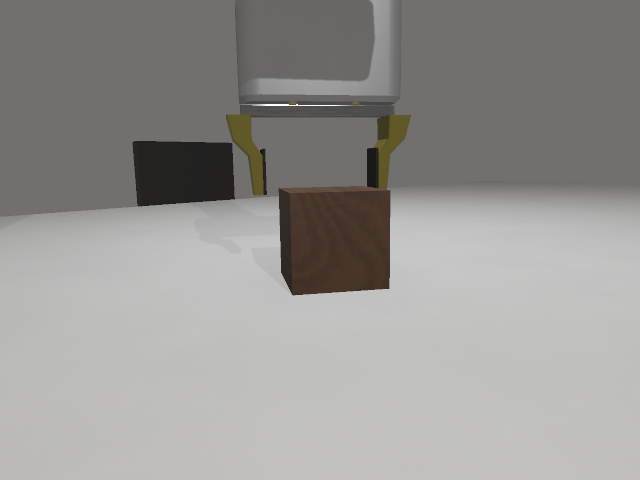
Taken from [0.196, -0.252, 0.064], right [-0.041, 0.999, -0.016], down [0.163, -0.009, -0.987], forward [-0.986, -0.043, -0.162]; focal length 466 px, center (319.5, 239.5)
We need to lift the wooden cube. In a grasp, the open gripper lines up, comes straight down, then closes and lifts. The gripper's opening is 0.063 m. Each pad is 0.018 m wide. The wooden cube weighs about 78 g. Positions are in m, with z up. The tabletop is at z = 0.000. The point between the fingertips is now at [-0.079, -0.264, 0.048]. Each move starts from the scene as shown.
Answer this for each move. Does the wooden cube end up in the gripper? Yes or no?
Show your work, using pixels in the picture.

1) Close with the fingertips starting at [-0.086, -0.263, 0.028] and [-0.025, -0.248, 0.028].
Open fingertips: [322, 223] and [348, 239]
Their height above the table: 0.028 m
Way in: clear.
The fingers overlap it by 0.022 m from their tips.
Width at the pads: 0.050 m
Once gripped, the pads press on it head-on.
Weight: about 78 g
Center of mass: [330, 235], 0.001 m horizontally from the middle of where it's gripped
The pads can hold that.
Answer: Yes

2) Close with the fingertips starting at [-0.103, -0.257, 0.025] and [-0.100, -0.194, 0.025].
Open fingertips: [331, 225] and [430, 225]
Their height above the table: 0.025 m
Way in: clear.
Between the pads: nothing. They close 0.005 m to the side of it.
Answer: No

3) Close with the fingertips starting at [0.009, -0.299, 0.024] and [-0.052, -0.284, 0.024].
Open fingertips: [225, 264] and [280, 239]
Their height above the table: 0.024 m
Way in: a finger hits the wooden cube at [294, 191].
Answer: No

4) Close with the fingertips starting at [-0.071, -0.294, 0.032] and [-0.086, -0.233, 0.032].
Open fingertips: [266, 221] and [371, 217]
Their height above the table: 0.032 m
Way in: clear.
The fingers overlap it by 0.019 m from their tips.
Width at the pads: 0.050 m
Once gripped, the pads press on it head-on.
Weight: about 78 g
Center of mass: [330, 235], 0.022 m horizontally from the middle of where it's gripped
The pads can hold that.
Answer: Yes

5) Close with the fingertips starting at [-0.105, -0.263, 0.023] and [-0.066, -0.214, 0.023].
Open fingertips: [322, 228] and [407, 236]
Their height above the table: 0.023 m
Way in: clear.
The fingers overlap it by 0.028 m from their tips.
They meet a corner or a slope.
That's too steep for friction to hold.
Answer: No

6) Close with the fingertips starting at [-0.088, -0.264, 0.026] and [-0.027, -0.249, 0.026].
Open fingertips: [320, 226] and [346, 243]
Their height above the table: 0.026 m
Way in: clear.
The fingers overlap it by 0.025 m from their tips.
Width at the pads: 0.050 m
Once gripped, the pads press on it head-on.
Weight: about 78 g
Center of mass: [330, 235], 0.001 m horizontally from the middle of where it's gripped
The pads can hold that.
Answer: Yes
